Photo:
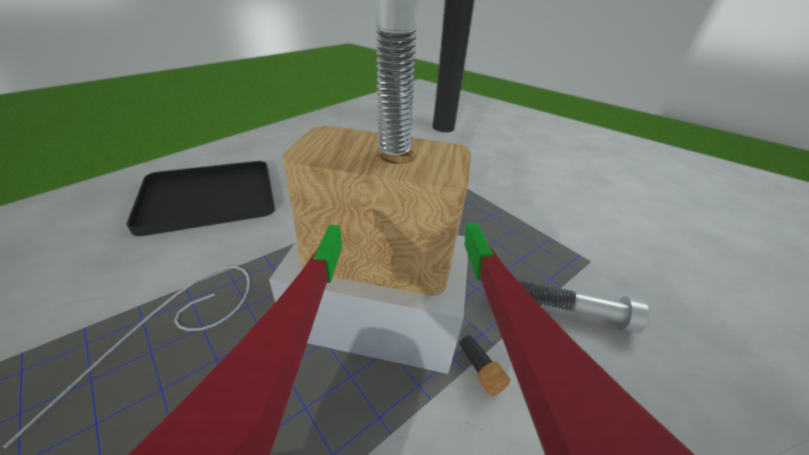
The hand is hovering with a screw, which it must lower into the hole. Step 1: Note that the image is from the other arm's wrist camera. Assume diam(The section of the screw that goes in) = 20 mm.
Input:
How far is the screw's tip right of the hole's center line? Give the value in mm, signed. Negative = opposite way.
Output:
-1.7
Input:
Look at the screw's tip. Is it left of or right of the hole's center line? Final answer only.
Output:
left
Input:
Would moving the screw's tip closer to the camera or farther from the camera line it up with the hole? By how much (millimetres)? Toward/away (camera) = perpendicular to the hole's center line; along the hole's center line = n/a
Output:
farther, 3.6 mm
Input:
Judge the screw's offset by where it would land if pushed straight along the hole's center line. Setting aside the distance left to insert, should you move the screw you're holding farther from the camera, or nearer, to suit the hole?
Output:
Farther
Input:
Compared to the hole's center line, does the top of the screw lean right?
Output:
no
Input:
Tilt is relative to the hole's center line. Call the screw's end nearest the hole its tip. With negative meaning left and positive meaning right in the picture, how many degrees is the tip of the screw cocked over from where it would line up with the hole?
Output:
2°
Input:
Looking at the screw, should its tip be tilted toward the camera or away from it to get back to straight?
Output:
toward
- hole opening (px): [396, 154]
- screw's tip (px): [394, 147]
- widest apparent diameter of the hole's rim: 34 px
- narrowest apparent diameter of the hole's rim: 15 px
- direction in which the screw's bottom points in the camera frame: [-0.04, 0.73, 0.68]
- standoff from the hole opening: 6.4 mm
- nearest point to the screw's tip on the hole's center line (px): [397, 145]
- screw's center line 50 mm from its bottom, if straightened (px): [398, 56]
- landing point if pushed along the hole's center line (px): [393, 157]
